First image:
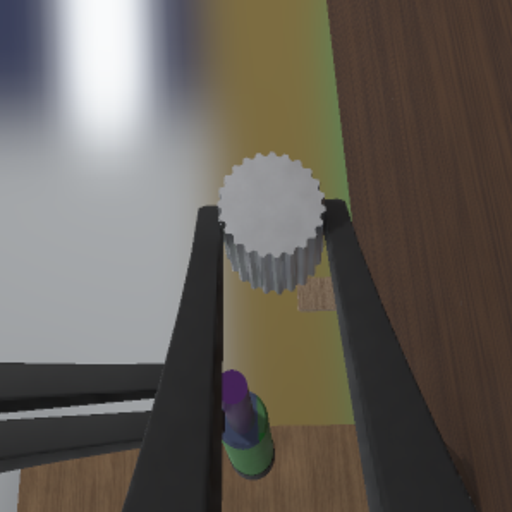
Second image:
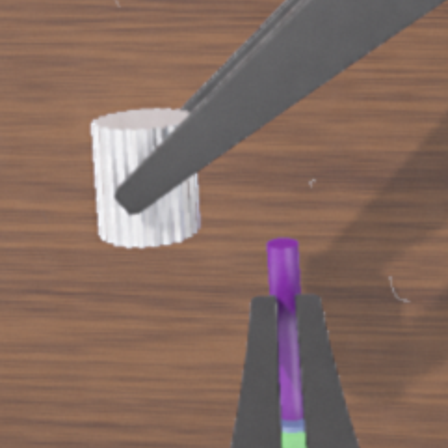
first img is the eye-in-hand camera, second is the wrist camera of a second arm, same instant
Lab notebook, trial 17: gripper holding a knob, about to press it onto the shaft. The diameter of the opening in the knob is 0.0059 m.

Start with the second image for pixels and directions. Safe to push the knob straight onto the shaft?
No. Move the knob 24 mm right and 11 mm toward the camera. Then guide it straight on.
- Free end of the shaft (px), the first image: [232, 386]
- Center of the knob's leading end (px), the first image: [273, 243]
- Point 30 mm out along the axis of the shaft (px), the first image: [219, 345]
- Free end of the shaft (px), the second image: [282, 243]
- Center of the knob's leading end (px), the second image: [150, 230]
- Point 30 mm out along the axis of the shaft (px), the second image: [273, 75]
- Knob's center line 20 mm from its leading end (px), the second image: [143, 125]
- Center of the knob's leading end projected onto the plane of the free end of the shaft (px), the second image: [150, 230]
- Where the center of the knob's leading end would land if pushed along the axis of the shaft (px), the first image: [274, 243]
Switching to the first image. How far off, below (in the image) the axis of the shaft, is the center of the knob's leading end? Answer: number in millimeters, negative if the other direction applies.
-25
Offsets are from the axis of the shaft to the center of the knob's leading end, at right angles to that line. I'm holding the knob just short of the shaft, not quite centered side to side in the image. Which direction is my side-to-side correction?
Leftward.
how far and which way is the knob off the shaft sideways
9 mm right
